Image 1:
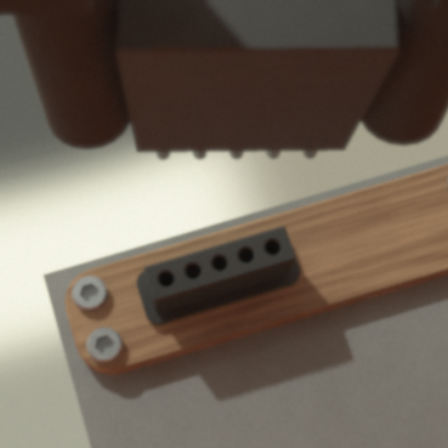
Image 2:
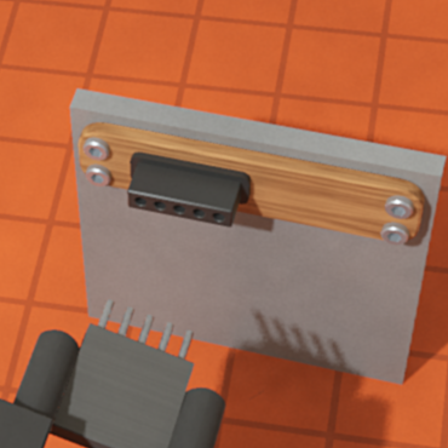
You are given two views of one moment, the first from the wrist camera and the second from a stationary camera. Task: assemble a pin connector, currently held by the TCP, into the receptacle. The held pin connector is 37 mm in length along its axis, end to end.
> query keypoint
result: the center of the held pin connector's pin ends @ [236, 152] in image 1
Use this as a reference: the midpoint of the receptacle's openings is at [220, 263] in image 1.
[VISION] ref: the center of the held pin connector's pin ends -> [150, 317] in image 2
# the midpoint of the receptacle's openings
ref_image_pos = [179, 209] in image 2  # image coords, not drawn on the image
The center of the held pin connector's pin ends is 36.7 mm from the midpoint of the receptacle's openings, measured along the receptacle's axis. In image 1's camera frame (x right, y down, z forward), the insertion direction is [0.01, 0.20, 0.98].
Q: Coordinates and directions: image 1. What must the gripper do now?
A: Tilt the pin connector's tail end 5° further from the camera, pivoting on its leading end. Roll it 17° anticlockwise, as seen from its tail end. Move the pin connector 1 mm to the left and 5 mm nearer to the camera. Then push it straight in.
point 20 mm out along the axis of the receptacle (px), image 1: [223, 227]
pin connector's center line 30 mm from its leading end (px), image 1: [252, 52]
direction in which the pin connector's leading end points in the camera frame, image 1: [0.00, 0.12, 0.99]
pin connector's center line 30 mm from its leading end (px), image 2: [113, 425]
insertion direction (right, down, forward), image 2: [0.31, -0.79, 0.52]
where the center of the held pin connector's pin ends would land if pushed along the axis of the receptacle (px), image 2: [189, 200]
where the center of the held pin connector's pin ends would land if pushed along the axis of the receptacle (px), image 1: [226, 235]
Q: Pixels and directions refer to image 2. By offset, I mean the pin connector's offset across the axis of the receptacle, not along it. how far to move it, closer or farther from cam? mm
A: farther, 5 mm
